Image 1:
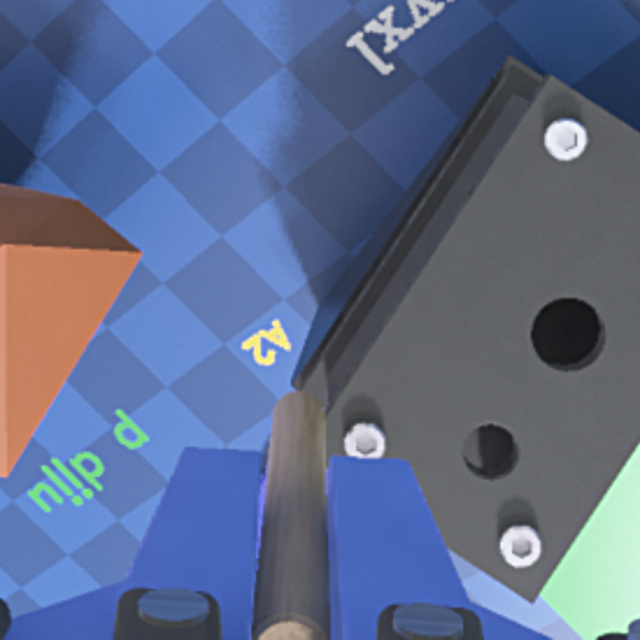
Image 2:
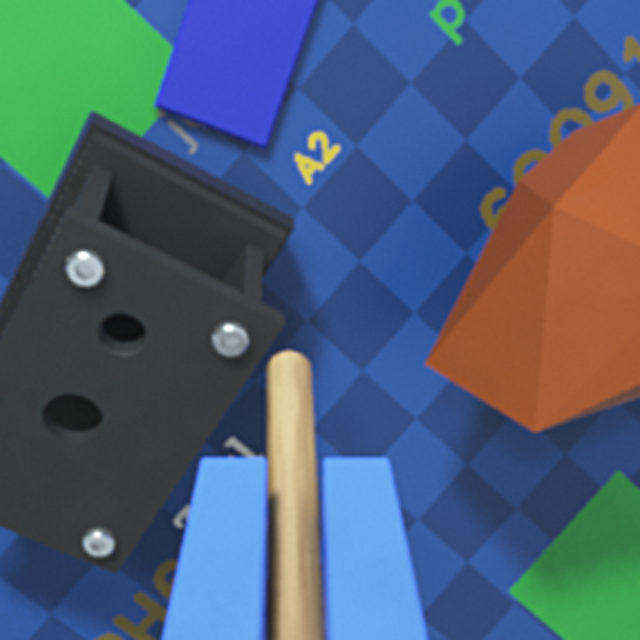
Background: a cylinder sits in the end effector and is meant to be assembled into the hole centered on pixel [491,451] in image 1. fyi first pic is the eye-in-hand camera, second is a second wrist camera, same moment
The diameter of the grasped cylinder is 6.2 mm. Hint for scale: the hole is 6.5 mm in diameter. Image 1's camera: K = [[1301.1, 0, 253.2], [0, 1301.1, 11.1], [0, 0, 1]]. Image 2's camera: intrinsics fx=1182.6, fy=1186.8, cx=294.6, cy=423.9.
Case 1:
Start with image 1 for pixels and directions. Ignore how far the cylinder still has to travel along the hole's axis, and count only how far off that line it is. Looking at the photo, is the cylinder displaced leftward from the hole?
Yes
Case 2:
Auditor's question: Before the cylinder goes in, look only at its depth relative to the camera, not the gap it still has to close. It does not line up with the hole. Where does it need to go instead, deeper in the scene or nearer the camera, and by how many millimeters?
Deeper in the scene, 10.4 mm
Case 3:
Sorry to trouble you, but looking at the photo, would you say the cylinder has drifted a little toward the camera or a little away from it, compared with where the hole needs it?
toward
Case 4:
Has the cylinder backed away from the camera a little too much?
No
